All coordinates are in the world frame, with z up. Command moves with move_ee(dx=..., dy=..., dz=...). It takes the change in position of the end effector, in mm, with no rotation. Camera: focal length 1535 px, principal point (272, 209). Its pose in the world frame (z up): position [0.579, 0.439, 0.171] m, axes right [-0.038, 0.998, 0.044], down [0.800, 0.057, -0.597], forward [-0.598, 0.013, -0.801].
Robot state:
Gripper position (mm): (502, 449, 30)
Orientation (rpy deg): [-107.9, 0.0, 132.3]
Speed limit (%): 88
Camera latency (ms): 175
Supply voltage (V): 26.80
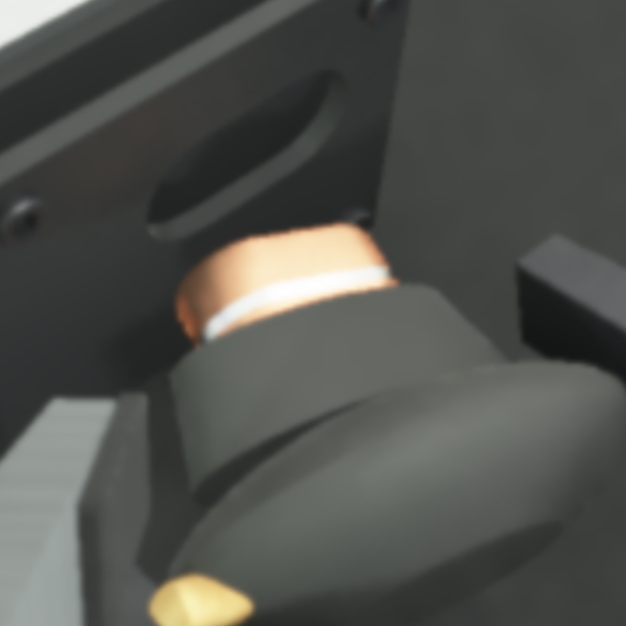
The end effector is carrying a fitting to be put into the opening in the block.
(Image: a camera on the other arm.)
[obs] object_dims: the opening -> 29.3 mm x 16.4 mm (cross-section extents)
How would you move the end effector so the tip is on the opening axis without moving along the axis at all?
move_ee(dx=-4, dy=4, dz=5)

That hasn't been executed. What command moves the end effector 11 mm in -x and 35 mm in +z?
move_ee(dx=-11, dy=0, dz=35)
